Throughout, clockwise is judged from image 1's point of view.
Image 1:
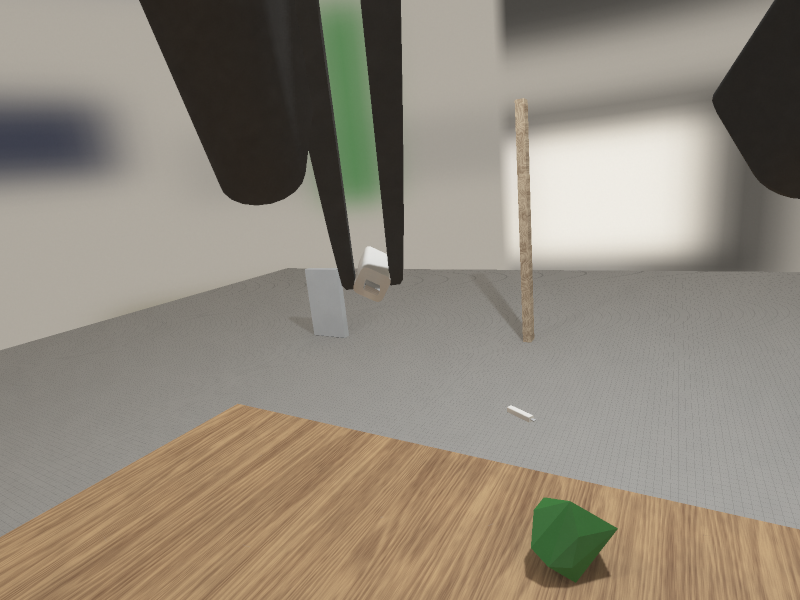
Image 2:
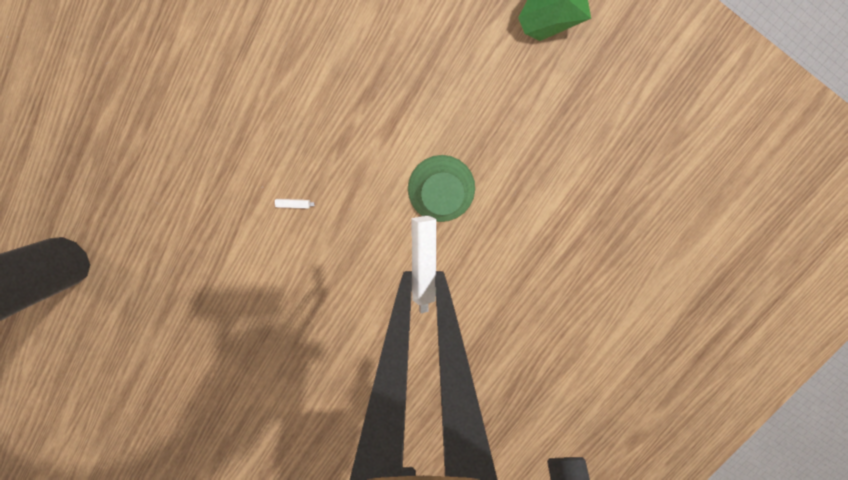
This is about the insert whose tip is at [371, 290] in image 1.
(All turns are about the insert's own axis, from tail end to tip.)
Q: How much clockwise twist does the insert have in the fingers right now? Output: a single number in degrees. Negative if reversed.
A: 31
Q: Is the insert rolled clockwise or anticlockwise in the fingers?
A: clockwise
